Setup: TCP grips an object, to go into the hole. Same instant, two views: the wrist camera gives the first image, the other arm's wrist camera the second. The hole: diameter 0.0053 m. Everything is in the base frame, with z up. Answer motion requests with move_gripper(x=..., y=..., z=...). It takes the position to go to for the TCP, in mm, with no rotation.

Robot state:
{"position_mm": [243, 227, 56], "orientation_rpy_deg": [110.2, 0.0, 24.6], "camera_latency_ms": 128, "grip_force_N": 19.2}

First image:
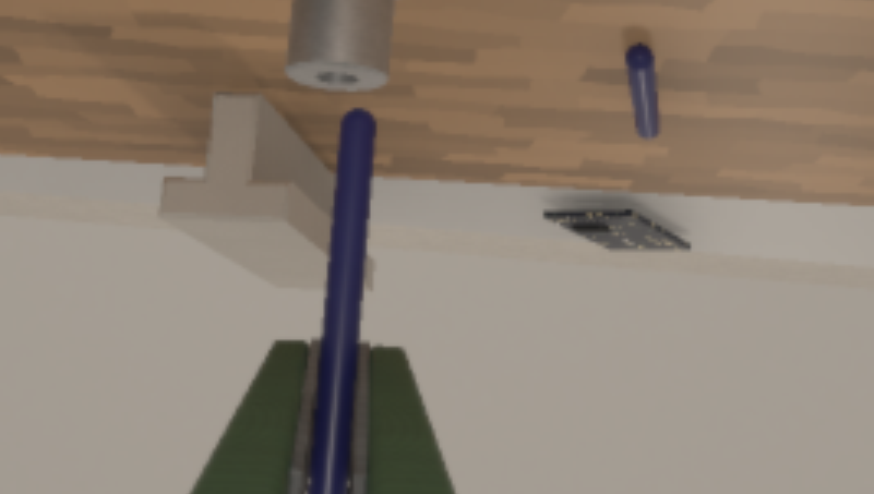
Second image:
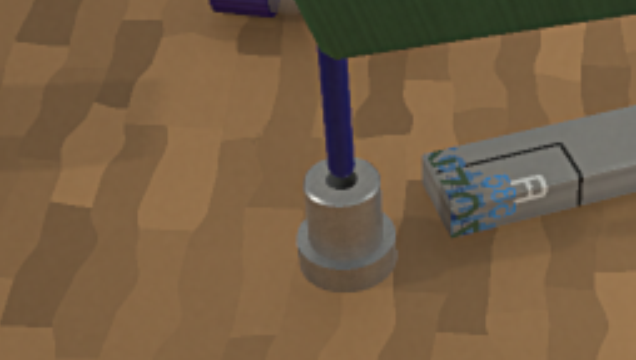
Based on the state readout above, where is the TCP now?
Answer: [243, 227, 56]
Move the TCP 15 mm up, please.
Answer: move_gripper(x=243, y=227, z=71)
